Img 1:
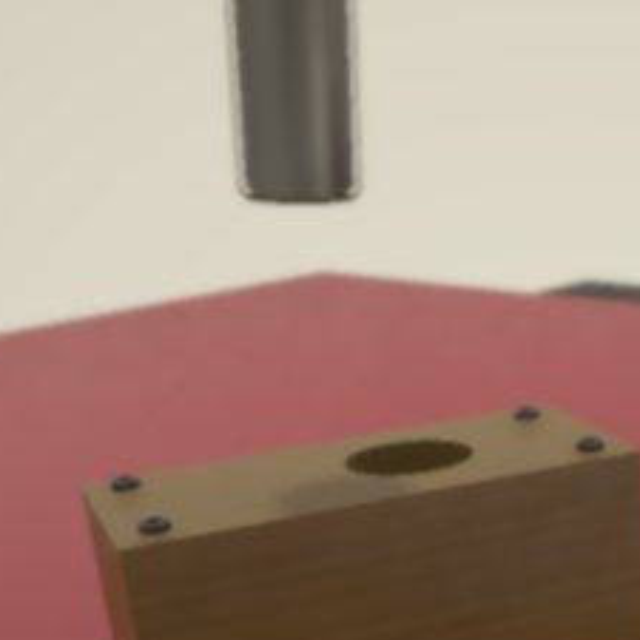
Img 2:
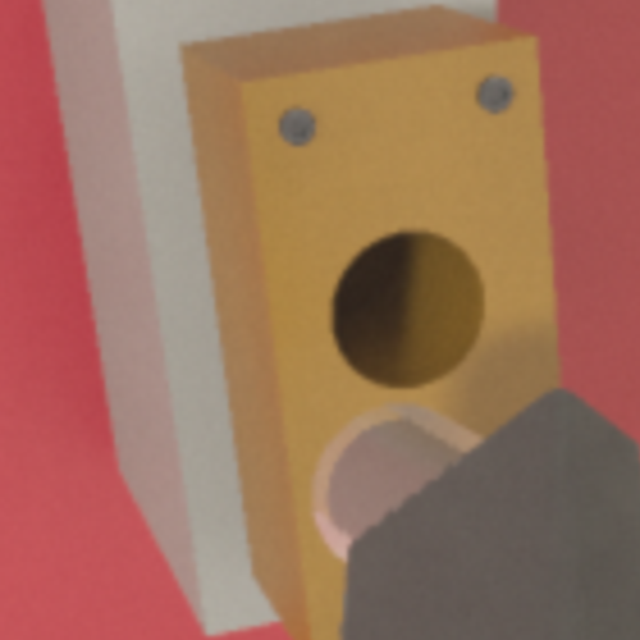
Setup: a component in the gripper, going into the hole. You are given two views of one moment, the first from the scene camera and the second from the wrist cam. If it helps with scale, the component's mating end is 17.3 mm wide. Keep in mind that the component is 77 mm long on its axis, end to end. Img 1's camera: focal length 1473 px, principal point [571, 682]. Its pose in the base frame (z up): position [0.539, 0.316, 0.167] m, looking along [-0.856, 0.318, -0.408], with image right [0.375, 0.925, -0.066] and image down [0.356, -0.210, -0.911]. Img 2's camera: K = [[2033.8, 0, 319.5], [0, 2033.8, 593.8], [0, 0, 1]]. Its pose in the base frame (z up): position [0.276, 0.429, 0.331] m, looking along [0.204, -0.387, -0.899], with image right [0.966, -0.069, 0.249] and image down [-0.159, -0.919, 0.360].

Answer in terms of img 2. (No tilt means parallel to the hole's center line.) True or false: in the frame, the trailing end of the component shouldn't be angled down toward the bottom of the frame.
False
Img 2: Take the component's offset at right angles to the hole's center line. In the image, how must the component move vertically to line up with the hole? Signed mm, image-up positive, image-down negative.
+9 mm
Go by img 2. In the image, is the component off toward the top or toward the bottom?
Bottom
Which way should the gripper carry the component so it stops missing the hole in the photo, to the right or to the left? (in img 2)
It should carry it to the right.
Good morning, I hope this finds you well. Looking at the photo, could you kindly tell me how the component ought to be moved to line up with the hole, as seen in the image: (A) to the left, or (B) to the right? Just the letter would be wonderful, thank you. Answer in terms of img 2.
B
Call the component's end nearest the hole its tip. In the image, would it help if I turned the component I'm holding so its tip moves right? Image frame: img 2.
Yes
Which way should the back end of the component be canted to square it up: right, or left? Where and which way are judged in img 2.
It should be canted left.
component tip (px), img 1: [300, 197]
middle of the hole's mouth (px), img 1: [408, 457]
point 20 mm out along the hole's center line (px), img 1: [392, 315]
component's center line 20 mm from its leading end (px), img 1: [292, 40]
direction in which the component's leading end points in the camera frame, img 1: [-0.03, 0.90, 0.43]
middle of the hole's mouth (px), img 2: [408, 310]
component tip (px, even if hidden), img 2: [392, 487]
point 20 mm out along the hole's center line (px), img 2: [462, 355]
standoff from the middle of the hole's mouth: 35 mm
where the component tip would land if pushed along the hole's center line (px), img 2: [305, 391]
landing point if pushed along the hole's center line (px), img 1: [334, 446]
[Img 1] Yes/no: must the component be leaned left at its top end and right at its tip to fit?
yes
